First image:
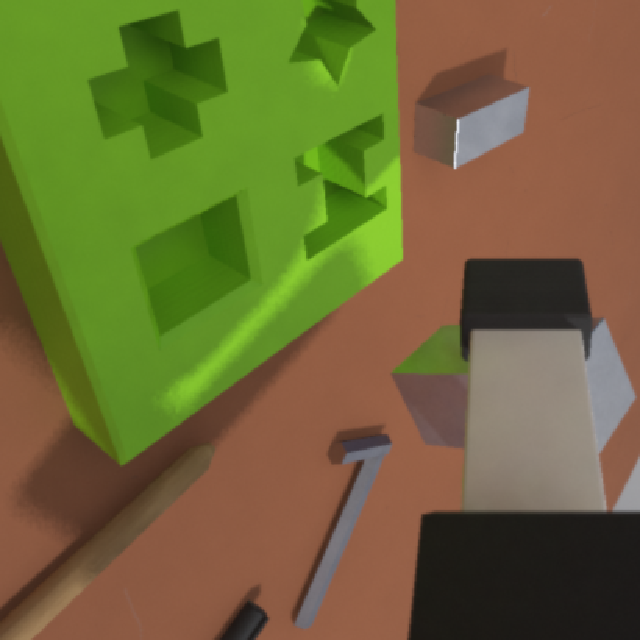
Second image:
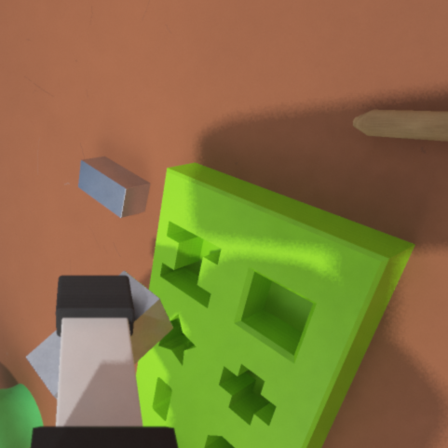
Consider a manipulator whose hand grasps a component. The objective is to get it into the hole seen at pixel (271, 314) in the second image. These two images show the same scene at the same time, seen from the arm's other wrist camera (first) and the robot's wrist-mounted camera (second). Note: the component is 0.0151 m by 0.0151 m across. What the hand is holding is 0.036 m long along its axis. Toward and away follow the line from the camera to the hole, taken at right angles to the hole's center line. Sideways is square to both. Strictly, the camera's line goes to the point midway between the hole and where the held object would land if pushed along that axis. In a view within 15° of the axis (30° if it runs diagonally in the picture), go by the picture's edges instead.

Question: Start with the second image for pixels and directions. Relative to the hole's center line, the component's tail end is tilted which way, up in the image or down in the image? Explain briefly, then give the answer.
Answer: Leading end at (148, 298)
30 mm back along its center line: (68, 371)
If it were straight, that would be at (59, 334)
The difference has a component of 35.6 px down in the image
At about 3.96 px/mm, that's 35.6 / 3.96 = 9.0 mm
Its tail end leans asin(9.0 / 30) = 17° that way, so its leading end points up in the image
Answer: Down

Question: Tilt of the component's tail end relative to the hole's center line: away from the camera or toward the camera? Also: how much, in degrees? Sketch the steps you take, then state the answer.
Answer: If it were straight, the component would be seen about 53° from end-on
It's seen about 78° from end-on
Its tail end leans 78 - 53 = 25° away from the camera, so its leading end points toward the camera
Answer: 25° away
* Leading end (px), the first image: (433, 383)
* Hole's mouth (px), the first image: (203, 268)
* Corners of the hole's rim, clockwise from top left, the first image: (140, 250), (241, 197), (256, 282), (165, 340)
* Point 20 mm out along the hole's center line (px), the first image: (277, 312)
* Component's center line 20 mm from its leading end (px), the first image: (517, 385)
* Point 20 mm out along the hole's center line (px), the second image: (232, 334)
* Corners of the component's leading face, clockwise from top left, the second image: (124, 270), (160, 298), (173, 327), (139, 299)
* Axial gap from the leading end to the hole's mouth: 44.1 mm
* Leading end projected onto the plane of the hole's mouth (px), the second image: (246, 260)
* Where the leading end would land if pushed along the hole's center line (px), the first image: (269, 286)
